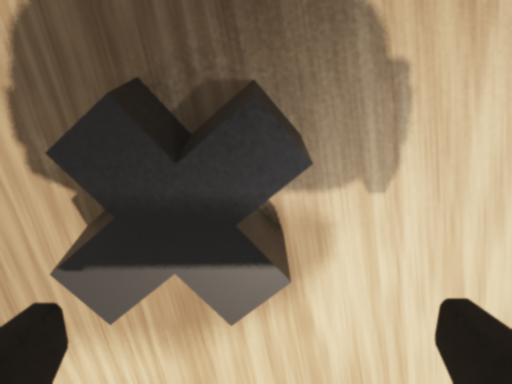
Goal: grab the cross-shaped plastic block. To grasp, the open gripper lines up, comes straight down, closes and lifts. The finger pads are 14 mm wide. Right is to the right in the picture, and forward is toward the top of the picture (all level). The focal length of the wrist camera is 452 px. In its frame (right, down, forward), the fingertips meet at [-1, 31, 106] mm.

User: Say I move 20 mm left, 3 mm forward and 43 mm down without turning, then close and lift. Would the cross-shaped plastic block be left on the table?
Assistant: No

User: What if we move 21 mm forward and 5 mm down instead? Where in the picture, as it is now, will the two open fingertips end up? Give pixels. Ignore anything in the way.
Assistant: [59, 235] and [441, 232]
